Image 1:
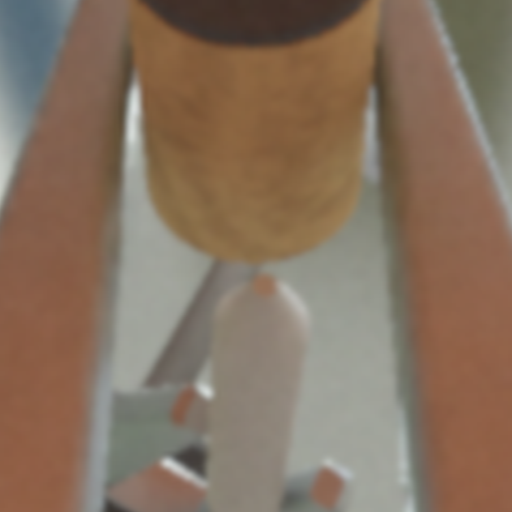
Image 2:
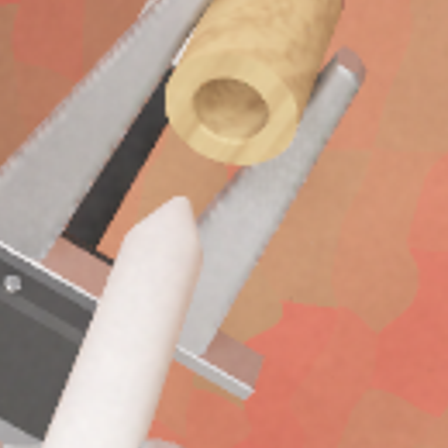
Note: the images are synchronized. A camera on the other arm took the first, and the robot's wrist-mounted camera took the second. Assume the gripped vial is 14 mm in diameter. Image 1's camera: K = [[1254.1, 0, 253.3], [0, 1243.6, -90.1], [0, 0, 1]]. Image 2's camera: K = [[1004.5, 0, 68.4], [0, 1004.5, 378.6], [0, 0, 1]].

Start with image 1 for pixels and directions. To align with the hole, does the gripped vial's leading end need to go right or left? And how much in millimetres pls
Left, 1.6 mm
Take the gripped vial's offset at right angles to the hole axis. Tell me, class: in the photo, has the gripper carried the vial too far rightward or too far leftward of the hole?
It has carried it too far rightward.
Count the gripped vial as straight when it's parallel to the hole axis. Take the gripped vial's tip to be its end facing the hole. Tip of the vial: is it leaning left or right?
Right.
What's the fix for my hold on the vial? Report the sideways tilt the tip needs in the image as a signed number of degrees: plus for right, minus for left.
-2°
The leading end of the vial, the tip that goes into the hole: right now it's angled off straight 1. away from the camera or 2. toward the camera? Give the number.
2
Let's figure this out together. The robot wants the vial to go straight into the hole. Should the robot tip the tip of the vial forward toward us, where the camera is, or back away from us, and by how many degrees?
Back away from us, 4 degrees.
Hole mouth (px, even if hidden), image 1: (253, 169)
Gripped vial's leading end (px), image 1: (265, 285)
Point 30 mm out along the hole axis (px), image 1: (253, 301)
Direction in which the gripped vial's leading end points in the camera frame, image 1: [0.04, -0.70, -0.72]
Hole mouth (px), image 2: (229, 111)
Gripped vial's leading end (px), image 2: (181, 203)
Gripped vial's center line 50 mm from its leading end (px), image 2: (99, 428)
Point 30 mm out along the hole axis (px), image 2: (181, 221)
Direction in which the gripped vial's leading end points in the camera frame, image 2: [0.30, -0.77, 0.57]
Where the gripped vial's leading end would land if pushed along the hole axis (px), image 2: (225, 104)
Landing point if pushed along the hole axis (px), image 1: (266, 163)
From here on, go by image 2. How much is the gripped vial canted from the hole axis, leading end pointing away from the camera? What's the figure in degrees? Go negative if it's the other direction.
4
